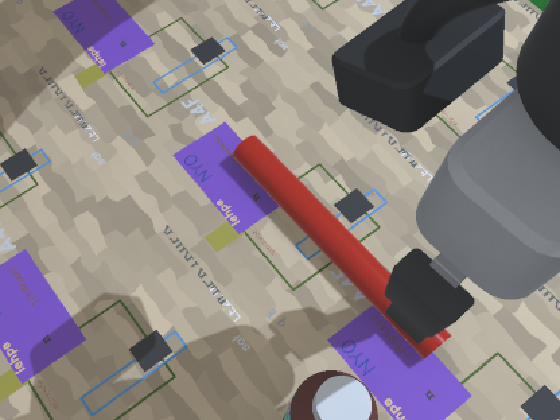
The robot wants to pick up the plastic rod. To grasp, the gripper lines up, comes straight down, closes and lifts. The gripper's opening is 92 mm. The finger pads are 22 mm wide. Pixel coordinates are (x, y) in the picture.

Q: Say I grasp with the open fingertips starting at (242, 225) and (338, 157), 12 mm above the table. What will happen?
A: It's held firmly, and lifts cleanly.
